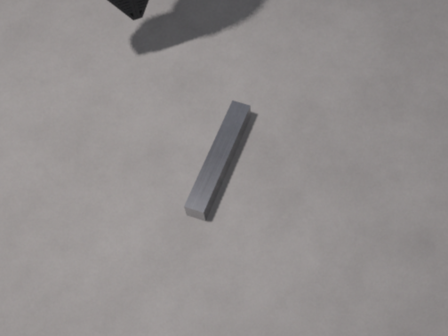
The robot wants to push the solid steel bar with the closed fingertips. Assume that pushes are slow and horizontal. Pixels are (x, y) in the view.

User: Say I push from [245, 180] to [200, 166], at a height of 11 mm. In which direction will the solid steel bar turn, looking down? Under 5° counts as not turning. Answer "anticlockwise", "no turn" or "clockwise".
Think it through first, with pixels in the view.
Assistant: In the view, it goes mostly left.
The center of mass is at [219, 158].
The push's line passes below the center of mass.
Pushing left, below the center of mass, turns it clockwise.
Answer: clockwise
